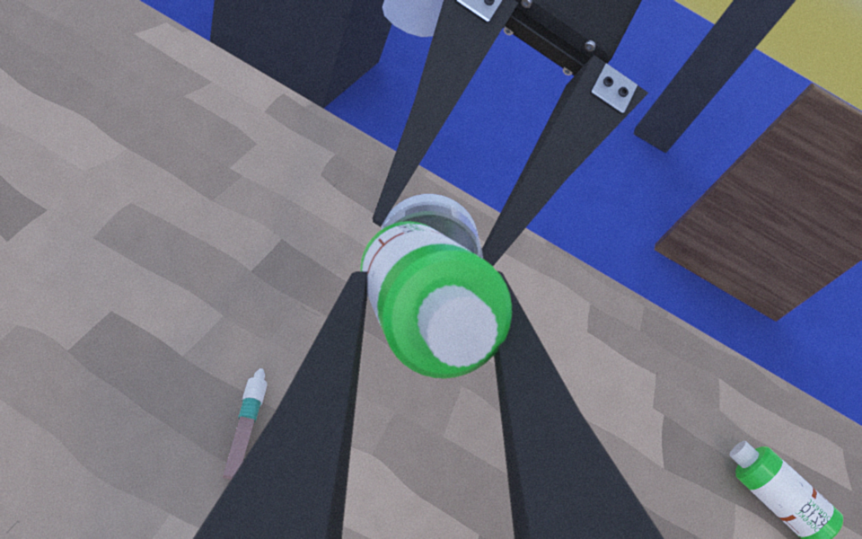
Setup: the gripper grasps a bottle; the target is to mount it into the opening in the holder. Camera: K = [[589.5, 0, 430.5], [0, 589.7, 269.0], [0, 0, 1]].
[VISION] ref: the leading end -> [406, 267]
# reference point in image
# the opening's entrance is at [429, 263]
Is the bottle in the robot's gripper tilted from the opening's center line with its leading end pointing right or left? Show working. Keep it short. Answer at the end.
Leading end at [406, 267]
50 mm back along its center line: [435, 300]
If it were straight, that would be at [400, 334]
The difference has a component of 33.5 px right
At about 3.6 px/mm, that's 33.5 / 3.6 = 9.3 mm
Its rear end leans asin(9.3 / 50) = 11° that way, so its leading end points left
So: Left
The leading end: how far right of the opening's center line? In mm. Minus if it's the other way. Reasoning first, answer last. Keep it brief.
Leading end at [406, 267], opening at [429, 263]
Gap along the axis ≈ 4.1 mm
Pushed straight in, it lands at [406, 262]
Its miss has a component of 22.4 px left
Scale that way ≈ 2.74 px/mm
Offset = 22.4 / 2.74 = 8.2 mm
So: -8.2
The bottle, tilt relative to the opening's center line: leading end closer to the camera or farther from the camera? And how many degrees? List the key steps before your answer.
Leading end at [406, 267]
50 mm back along its center line: [435, 300]
If it were straight, that would be at [400, 334]
The difference has a component of 31.5 px closer to the camera
At about 3.22 px/mm, that's 31.5 / 3.22 = 9.8 mm
Its rear end leans asin(9.8 / 50) = 11° that way, so its leading end points farther from the camera
So: 11° farther
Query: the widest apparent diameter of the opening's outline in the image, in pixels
95
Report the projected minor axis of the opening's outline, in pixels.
88
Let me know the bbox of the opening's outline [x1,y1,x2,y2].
[381, 217, 476, 305]
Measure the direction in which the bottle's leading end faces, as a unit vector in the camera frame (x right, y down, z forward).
[-0.20, -0.19, 0.96]
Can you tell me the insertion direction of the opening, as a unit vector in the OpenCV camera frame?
[-0.01, -0.38, 0.93]
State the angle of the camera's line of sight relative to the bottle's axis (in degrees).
14
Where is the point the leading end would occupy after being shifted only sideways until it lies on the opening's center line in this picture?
[429, 267]
